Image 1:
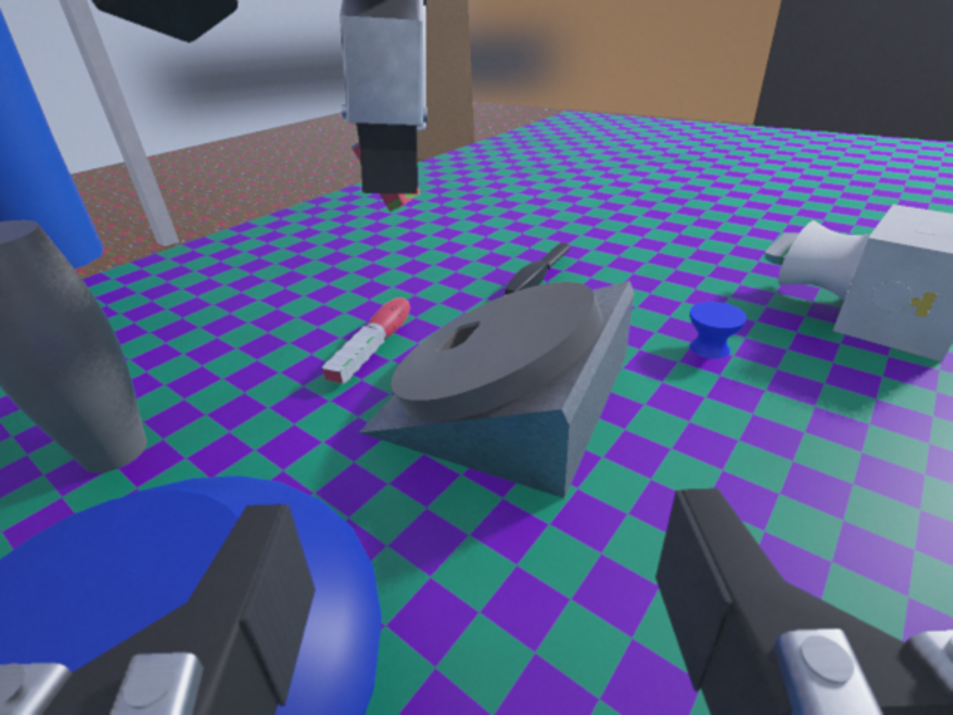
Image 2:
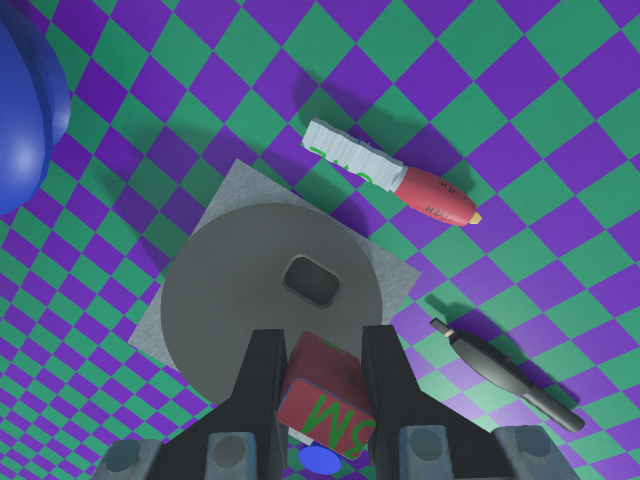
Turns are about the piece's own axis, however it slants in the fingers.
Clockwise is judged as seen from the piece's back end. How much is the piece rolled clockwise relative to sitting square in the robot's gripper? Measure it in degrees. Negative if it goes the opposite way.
31
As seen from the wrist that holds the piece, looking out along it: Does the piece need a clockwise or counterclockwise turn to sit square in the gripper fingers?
counterclockwise
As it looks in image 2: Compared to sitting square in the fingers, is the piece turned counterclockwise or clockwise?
clockwise
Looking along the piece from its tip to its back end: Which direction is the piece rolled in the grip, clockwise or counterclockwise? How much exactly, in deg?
31° counterclockwise
